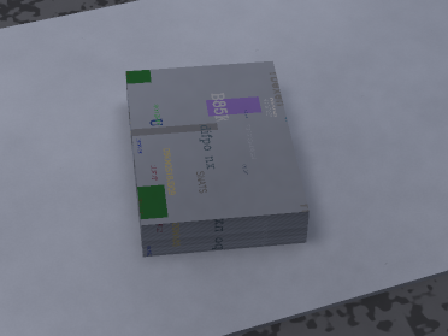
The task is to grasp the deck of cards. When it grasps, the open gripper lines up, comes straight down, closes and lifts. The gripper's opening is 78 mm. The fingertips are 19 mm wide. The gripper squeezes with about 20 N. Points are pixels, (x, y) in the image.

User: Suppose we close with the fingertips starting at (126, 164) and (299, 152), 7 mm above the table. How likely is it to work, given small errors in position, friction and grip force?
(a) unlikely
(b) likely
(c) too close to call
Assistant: b
